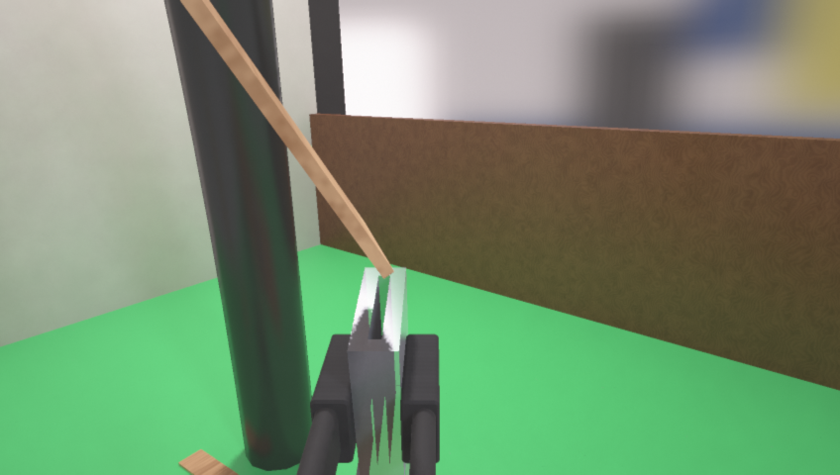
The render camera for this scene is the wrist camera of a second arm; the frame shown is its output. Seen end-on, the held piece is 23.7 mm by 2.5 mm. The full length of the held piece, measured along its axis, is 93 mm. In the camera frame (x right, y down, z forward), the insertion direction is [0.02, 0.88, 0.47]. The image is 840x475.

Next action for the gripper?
Tilt the held piece's tail end 27° right and 6° away from the camera, pivoting on its tip. Roll it 21° clockwise, as seen from its tail end. Shift the held piece 0.06 cm right and 0.28 cm toward the camera. Then push it straight in.
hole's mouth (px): x=380, y=304
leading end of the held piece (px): x=373, y=248
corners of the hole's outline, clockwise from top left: x=378, y=275, x=390, y=275, x=381, y=339, x=367, y=339
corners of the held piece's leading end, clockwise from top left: x=356, y=229, x=365, y=223, x=394, y=272, x=384, y=279
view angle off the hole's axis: 55°
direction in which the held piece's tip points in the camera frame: [0.46, 0.71, 0.53]
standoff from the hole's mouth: 1.25 cm
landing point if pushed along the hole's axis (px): x=377, y=297
